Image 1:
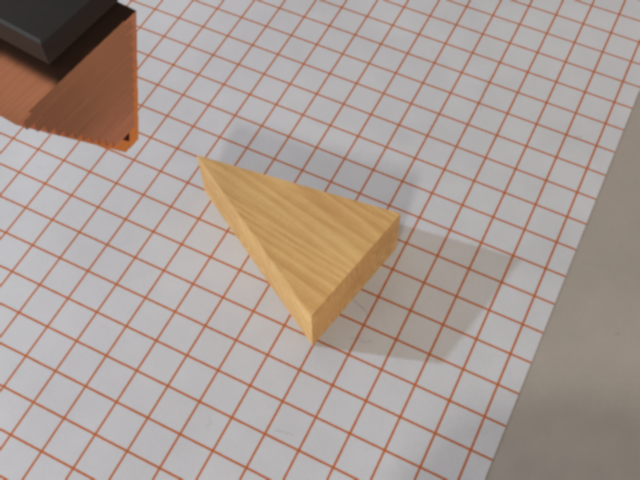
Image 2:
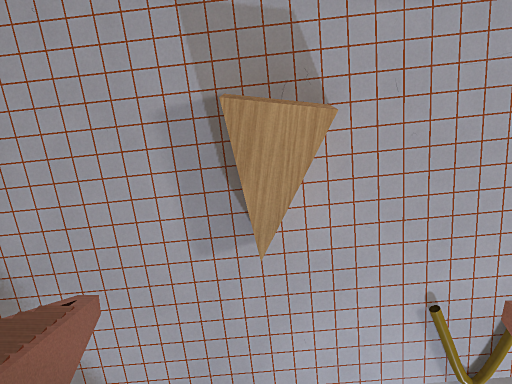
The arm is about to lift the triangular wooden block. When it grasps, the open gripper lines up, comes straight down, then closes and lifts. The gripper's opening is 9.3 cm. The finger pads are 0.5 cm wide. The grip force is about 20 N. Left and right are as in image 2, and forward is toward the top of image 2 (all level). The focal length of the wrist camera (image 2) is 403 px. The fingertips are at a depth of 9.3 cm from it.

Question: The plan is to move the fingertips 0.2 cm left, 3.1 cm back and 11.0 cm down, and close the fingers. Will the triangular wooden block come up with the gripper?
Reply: Yes

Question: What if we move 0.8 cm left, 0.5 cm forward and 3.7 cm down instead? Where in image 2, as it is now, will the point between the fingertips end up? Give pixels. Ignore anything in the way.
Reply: (264, 224)

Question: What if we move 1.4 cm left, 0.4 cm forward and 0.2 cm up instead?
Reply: (240, 297)
